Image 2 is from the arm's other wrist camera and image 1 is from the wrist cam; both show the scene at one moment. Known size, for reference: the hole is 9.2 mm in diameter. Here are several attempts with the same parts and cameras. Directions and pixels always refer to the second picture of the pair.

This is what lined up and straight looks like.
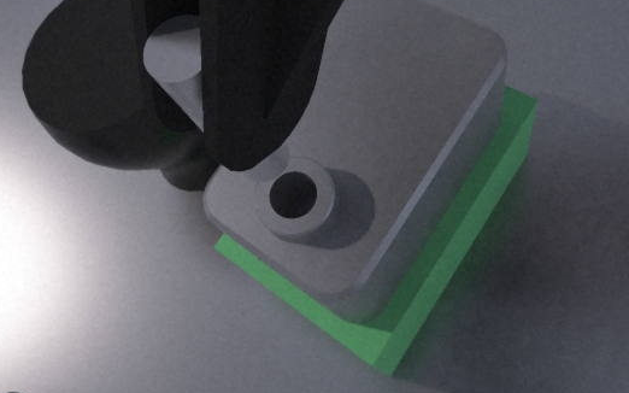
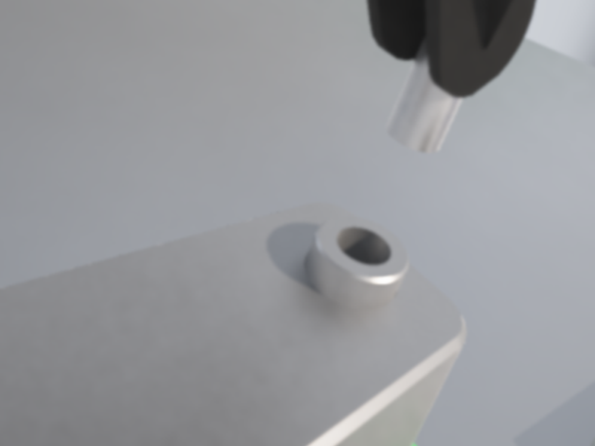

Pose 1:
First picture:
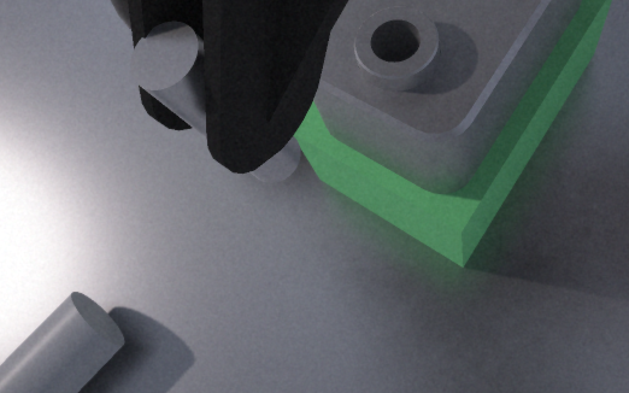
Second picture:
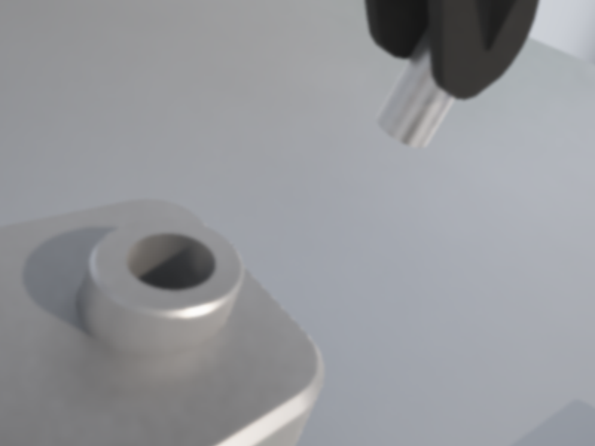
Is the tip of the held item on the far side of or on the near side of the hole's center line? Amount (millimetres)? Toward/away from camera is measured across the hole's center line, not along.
25.4 mm to the far side
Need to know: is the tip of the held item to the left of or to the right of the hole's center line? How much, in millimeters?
20.4 mm right
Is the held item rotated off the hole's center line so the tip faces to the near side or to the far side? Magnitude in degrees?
0°

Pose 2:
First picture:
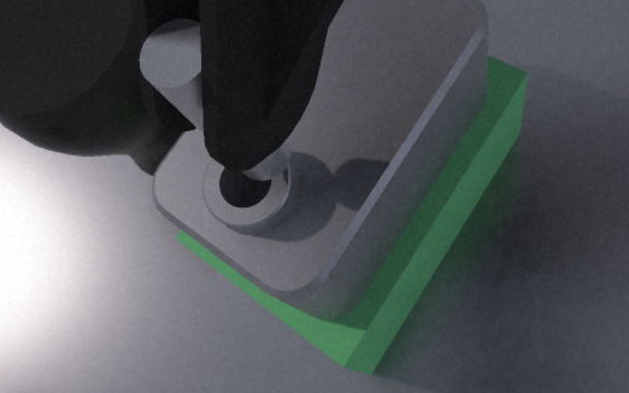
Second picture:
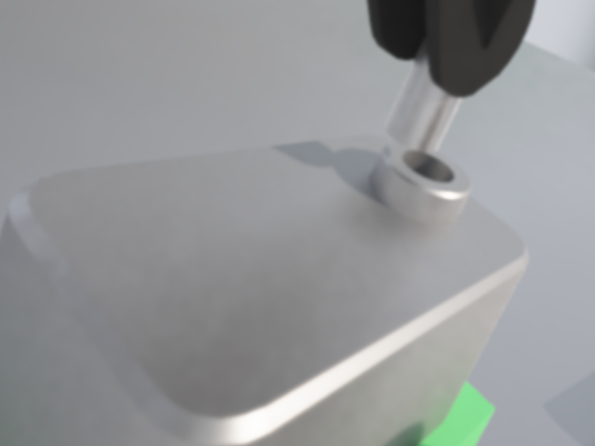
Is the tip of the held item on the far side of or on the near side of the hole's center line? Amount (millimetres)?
3.3 mm to the near side
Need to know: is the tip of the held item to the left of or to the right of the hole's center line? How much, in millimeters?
4.3 mm left
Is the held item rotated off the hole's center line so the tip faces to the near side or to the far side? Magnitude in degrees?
0°
